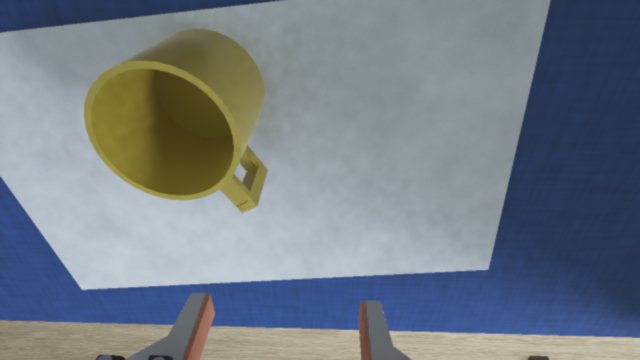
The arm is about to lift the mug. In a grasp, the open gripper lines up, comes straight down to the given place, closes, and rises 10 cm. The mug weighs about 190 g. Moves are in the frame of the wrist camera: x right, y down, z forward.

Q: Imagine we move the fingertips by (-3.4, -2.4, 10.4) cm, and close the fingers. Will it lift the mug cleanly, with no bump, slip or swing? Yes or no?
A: No

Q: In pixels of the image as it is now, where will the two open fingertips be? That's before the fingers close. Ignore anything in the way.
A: (209, 210) and (288, 213)

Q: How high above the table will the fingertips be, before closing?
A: 5.9 cm

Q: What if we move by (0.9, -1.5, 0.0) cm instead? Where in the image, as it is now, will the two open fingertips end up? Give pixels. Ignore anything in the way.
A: (238, 262) and (385, 268)

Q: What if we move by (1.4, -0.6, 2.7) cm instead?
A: (265, 267) and (385, 272)

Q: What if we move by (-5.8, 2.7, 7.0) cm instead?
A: (146, 307) and (240, 311)
